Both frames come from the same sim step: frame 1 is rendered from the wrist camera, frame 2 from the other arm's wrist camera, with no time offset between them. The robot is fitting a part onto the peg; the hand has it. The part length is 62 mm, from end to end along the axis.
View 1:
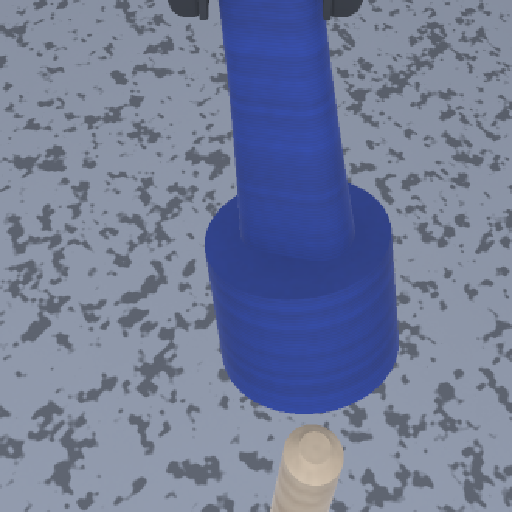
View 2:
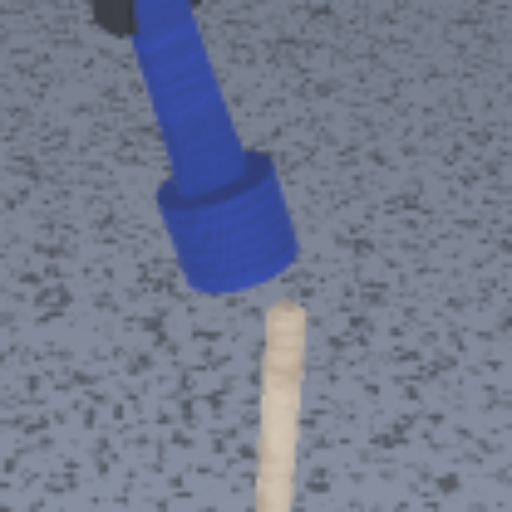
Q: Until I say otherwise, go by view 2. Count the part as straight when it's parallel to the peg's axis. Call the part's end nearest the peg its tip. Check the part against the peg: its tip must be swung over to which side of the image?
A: Left
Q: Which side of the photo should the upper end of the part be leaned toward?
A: The right.
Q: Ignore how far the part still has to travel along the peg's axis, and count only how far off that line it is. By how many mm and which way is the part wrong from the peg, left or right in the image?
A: 6 mm left
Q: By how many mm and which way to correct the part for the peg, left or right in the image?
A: 6 mm right
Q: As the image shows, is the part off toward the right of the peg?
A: No
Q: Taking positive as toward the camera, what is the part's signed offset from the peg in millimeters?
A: -5 mm
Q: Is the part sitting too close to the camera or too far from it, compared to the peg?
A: Too far
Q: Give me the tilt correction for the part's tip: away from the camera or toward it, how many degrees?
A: Away from the camera, 2°
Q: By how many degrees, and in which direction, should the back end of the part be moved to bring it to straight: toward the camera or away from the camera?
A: 2°, toward the camera
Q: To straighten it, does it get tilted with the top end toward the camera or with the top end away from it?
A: Top toward
